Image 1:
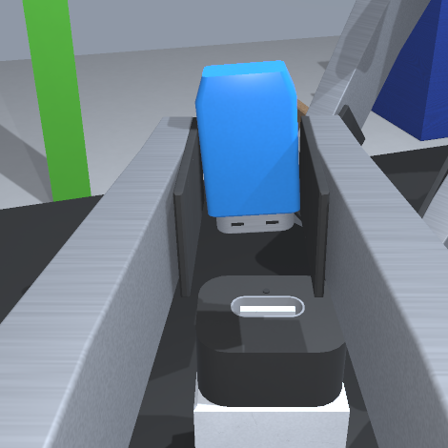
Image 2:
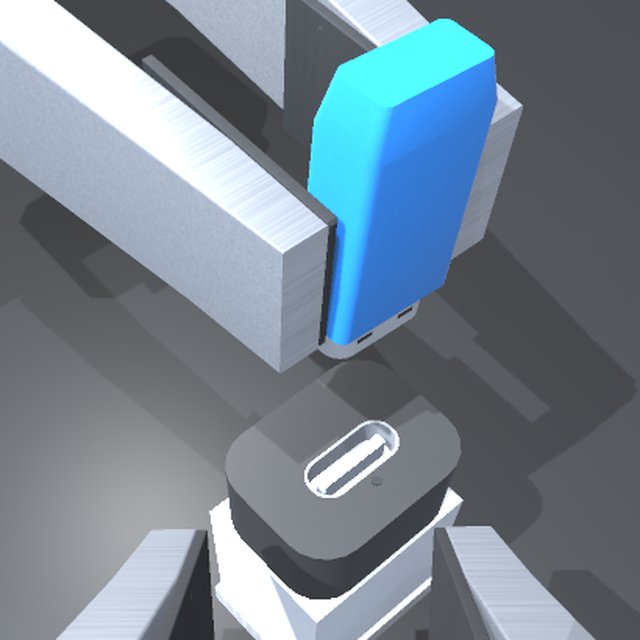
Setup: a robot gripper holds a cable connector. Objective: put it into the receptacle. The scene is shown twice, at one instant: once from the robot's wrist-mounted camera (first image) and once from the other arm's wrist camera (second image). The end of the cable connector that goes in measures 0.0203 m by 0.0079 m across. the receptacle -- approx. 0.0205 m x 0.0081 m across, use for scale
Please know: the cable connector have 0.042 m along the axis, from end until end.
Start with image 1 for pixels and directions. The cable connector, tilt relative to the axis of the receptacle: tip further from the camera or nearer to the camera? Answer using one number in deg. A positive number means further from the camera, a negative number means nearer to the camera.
+1

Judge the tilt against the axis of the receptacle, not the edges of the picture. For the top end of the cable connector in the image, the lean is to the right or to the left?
left

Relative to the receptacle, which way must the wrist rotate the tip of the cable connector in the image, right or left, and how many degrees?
Left, 4 degrees

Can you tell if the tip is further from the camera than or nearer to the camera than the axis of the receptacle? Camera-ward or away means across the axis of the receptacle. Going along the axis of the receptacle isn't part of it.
nearer

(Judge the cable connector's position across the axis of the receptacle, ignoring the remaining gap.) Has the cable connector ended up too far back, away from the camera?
No

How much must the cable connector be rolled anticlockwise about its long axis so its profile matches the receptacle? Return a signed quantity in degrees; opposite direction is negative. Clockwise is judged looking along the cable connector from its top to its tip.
+1
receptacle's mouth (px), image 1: [267, 306]
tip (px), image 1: [255, 224]
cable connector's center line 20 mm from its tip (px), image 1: [250, 156]
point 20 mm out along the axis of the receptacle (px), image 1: [269, 249]
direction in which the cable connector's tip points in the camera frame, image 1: [0.08, 0.90, 0.42]
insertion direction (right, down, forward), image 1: [0.00, 0.91, 0.41]
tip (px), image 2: [365, 323]
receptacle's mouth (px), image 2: [352, 458]
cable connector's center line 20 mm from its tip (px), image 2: [386, 220]
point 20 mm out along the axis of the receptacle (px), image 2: [361, 396]
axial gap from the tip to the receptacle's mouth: 31.0 mm
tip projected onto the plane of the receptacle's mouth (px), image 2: [350, 430]
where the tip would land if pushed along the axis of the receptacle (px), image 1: [253, 317]
